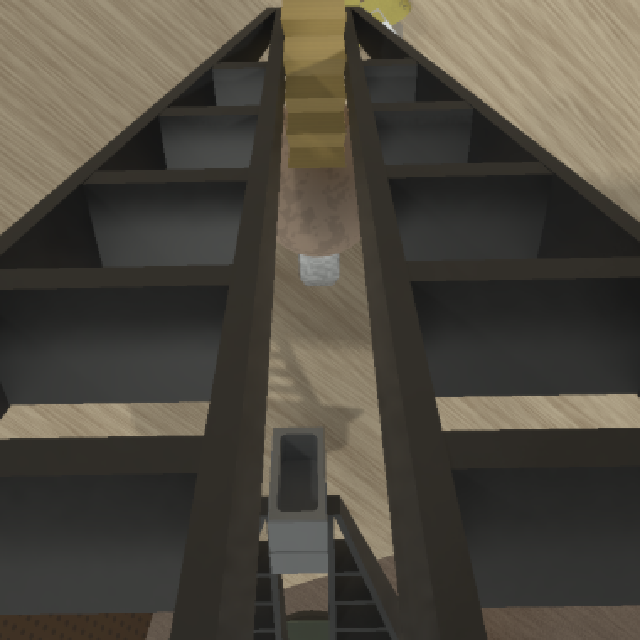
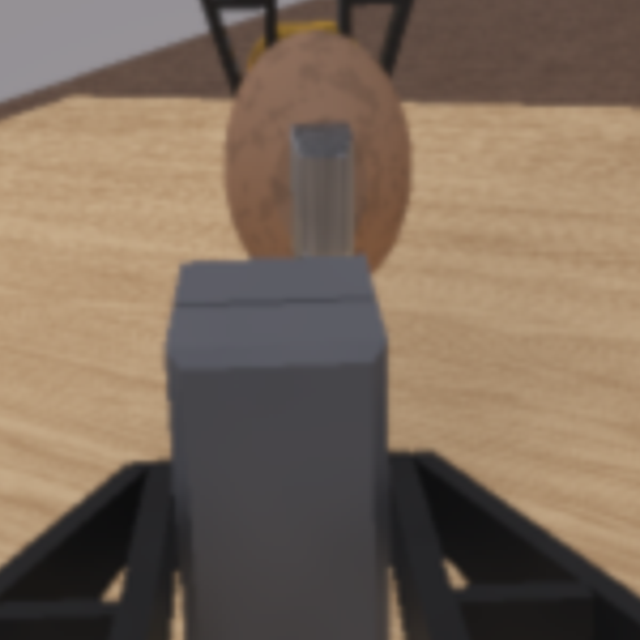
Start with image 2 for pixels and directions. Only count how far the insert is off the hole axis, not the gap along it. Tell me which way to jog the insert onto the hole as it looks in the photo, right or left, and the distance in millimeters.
Left, 6.7 millimeters
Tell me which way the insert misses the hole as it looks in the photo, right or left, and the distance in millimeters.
Right, 6.7 millimeters
